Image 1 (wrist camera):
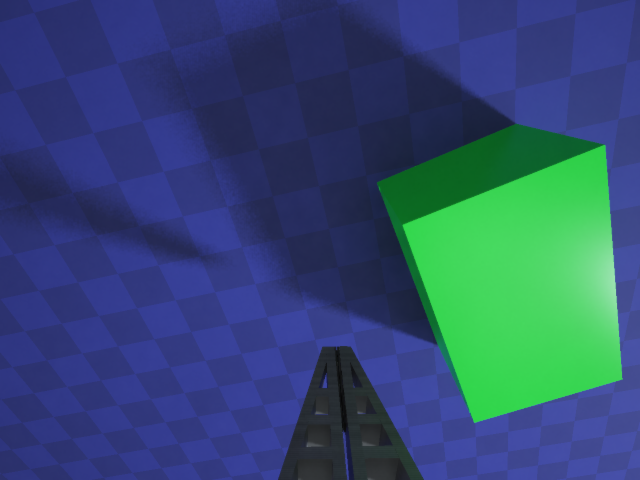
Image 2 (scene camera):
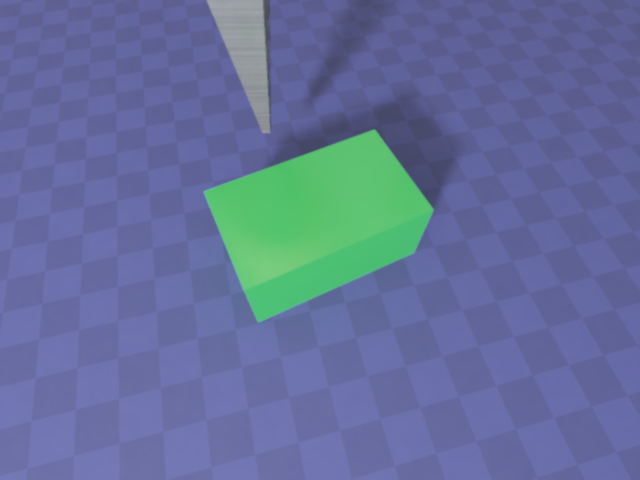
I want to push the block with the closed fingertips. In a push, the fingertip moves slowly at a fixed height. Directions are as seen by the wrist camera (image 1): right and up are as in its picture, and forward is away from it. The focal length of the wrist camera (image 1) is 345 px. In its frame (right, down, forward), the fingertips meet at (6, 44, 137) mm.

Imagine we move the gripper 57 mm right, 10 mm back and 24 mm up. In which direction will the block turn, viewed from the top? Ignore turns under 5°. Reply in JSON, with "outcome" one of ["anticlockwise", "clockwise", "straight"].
{"outcome": "straight"}

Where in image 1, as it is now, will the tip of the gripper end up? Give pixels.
(493, 294)

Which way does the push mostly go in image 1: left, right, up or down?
right
